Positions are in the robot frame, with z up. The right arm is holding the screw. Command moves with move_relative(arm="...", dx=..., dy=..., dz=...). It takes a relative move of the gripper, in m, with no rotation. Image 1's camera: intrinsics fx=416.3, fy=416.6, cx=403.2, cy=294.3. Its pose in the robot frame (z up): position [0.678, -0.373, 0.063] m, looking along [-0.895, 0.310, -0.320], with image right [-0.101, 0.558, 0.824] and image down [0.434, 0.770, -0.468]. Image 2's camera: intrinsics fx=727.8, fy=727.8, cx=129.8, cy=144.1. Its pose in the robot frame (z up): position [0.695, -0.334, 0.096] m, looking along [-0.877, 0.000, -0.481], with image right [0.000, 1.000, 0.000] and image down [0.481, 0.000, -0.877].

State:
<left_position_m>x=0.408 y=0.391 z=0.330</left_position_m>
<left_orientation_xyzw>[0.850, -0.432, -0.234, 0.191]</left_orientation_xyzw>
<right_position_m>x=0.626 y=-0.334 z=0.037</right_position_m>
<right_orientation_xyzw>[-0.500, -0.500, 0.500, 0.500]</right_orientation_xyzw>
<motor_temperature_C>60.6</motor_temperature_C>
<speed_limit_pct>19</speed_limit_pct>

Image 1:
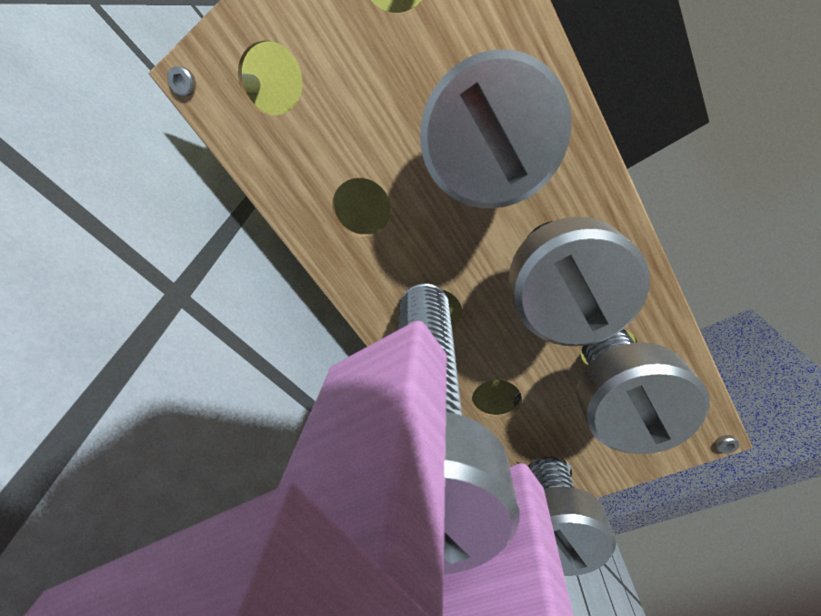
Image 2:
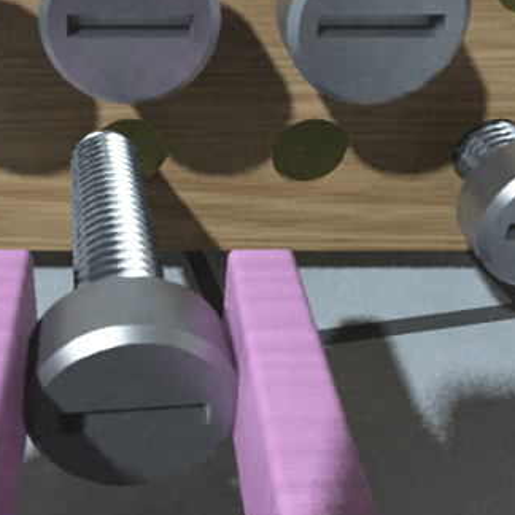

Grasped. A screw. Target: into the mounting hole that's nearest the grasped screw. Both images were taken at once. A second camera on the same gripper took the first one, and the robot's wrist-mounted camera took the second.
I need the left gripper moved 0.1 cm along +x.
move_relative(arm="left", dx=0.001, dy=0.000, dz=0.000)
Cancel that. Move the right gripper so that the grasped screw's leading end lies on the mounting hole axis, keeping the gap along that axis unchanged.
move_relative(arm="right", dx=0.000, dy=0.004, dz=0.000)
